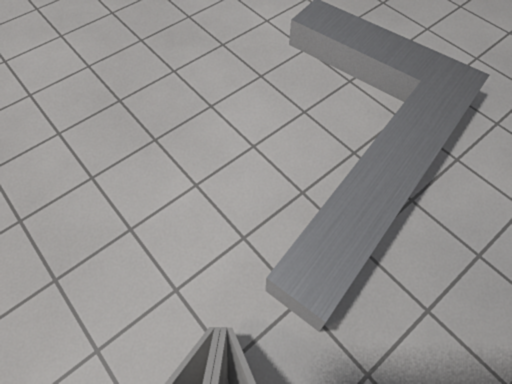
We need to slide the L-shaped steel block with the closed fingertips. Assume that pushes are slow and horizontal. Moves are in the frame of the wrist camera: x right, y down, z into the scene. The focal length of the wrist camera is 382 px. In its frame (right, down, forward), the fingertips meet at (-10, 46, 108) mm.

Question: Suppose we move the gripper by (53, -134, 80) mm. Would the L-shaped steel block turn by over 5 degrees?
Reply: Yes
